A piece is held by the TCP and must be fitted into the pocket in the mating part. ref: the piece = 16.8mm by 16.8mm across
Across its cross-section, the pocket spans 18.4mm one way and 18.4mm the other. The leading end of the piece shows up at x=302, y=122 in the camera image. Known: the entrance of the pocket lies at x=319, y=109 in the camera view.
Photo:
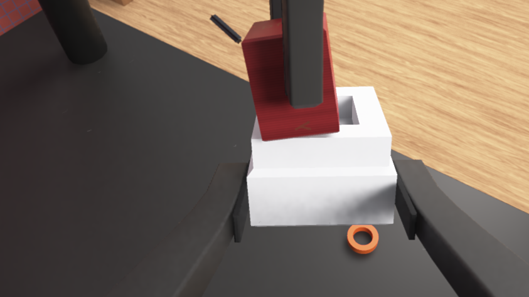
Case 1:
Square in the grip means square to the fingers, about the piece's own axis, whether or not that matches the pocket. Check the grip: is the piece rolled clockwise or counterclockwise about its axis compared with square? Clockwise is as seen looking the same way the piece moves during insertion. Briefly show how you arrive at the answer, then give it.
Across its leading end, its midline runs from x=269, y=126 to x=336, y=117
Square in the fingers, that would run from x=269, y=128 to x=336, y=115
So it's rolled about 10° clockwise
Final answer: clockwise
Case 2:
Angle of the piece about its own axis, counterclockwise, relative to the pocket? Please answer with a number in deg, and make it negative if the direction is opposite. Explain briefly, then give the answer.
Across its leading end, its midline runs from x=269, y=126 to x=336, y=117
Matched to the pocket, that would run from x=269, y=127 to x=336, y=117
So it's rolled about 2° clockwise
Final answer: -2
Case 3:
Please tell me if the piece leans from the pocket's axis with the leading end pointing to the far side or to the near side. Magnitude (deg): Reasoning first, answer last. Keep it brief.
If it were straight, the piece would be seen about 65° from end-on
It's seen about 66° from end-on
Its tail end leans 66 - 65 = 1° to the far side, so its leading end points to the near side
Final answer: near side, 1°
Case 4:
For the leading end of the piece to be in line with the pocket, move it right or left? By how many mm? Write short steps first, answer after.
Leading end at x=302, y=122, pocket at x=319, y=109
Gap along the axis ≈ 1.3 mm
Pushed straight in, it lands at x=302, y=127
Its miss has a component of 16.5 px left
Scale that way ≈ 4.16 px/mm
Offset = 16.5 / 4.16 = 4.0 mm
Final answer: right, 4.0 mm
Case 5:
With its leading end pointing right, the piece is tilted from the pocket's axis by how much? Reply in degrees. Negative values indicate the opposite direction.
8
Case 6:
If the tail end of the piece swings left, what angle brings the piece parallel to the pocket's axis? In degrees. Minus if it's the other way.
-8
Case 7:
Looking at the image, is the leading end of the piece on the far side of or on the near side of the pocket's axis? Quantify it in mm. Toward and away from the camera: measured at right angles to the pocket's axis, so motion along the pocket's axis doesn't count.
near side, 10.0 mm
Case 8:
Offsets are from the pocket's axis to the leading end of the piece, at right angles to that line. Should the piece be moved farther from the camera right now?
Yes
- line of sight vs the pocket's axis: 67°
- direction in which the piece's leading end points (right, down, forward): [0.16, 0.89, 0.42]
